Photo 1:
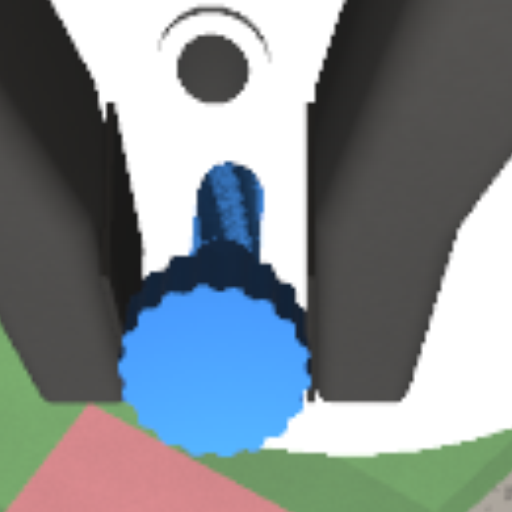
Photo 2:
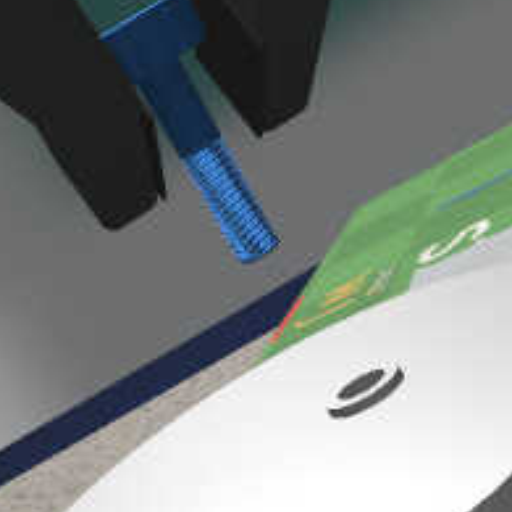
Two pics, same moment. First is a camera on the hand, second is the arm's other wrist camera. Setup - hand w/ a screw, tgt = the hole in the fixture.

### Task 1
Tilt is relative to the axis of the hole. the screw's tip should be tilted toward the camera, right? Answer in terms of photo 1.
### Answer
yes
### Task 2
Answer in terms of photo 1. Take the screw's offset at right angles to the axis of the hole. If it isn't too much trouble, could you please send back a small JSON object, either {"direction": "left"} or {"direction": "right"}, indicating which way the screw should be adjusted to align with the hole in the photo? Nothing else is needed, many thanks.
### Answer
{"direction": "left"}
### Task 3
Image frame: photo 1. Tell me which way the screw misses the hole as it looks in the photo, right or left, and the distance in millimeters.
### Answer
Right, 3 millimeters
